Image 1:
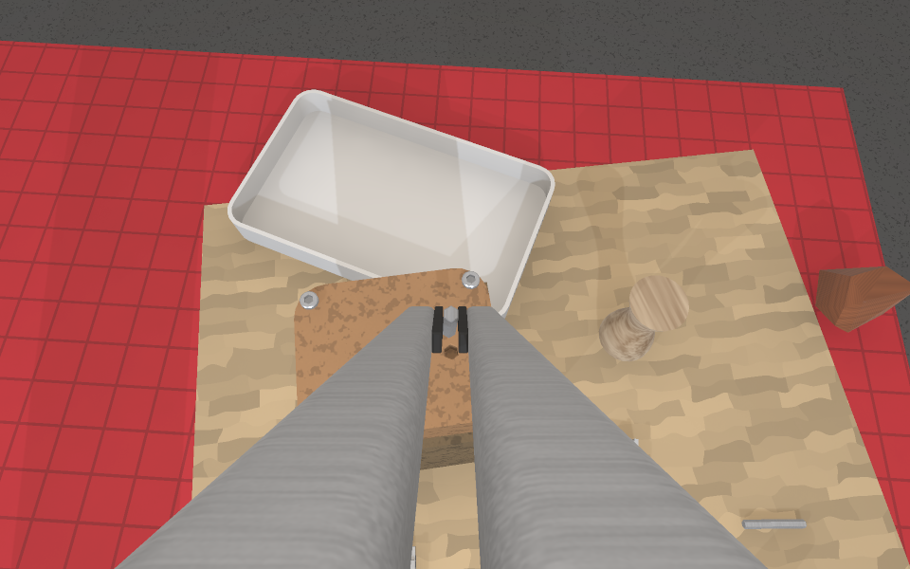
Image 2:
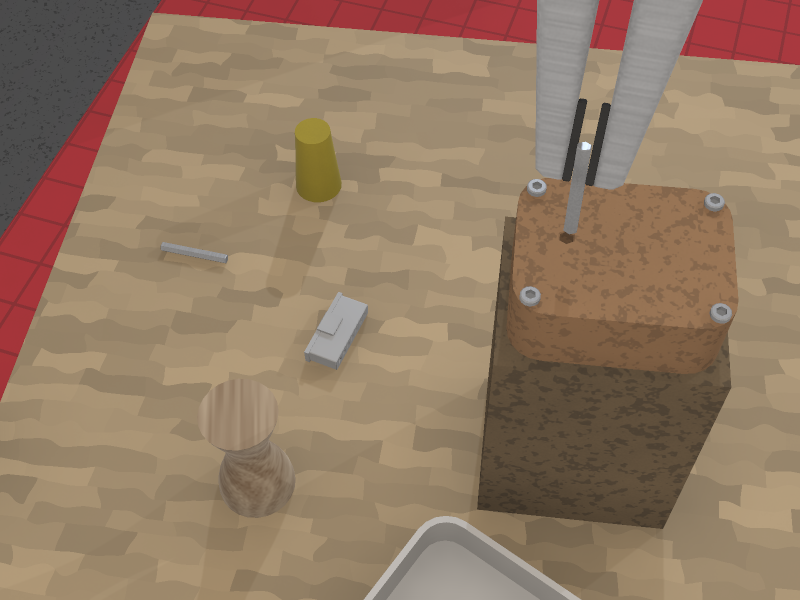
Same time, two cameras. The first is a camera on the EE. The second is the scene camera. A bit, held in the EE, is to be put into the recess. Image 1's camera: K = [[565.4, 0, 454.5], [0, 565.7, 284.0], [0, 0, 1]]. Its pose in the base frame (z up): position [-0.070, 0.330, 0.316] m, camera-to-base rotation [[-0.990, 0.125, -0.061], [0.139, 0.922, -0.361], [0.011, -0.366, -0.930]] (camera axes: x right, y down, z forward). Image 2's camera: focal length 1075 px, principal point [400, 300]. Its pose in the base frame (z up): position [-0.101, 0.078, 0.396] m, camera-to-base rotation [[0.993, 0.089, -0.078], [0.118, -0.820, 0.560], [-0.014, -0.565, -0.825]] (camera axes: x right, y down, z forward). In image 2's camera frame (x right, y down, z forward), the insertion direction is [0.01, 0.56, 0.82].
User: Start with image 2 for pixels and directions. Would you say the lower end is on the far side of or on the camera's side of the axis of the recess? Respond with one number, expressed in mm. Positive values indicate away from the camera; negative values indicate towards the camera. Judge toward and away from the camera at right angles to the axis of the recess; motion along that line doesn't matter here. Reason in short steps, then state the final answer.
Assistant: Image 2: lower end at [570, 229], recess at [566, 237]
Image 1: lower end at [448, 331], recess at [451, 351]
Let g be the gap along the axis, d the offset away from image 2's camera, and s the offset to the right in image 2
s ≈ 0.7 mm
In image 2 it looks 2.2 mm out along the axis: 0.62 g + 0.78 d = 2.2
In image 1 it looks 6.3 mm out along the axis: 0.25 g - 0.97 d - 0.04 s = 6.3
Solving: g = 8.9 mm, d = -4.2 mm
=> -4.2
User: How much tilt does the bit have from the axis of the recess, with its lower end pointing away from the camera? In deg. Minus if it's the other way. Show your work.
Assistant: If it were straight, the bit would be seen about 39° from end-on
It's seen about 47° from end-on
Its top leans 47 - 39 = 8° away from the camera, so its lower end points towards the camera
=> -8
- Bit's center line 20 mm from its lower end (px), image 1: [450, 320]
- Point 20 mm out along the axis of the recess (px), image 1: [451, 333]
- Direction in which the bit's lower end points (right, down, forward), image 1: [-0.03, 0.22, 0.97]
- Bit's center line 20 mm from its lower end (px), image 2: [579, 178]
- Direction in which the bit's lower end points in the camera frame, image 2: [-0.01, 0.68, 0.73]
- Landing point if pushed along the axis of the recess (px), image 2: [566, 248]
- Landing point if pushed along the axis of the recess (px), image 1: [448, 338]
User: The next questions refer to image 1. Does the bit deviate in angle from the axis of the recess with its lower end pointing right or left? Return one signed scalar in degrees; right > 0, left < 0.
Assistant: -1
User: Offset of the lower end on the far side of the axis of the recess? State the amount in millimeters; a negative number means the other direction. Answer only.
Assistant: 4.2
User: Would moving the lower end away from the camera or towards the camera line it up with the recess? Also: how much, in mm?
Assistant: 4.2 mm towards
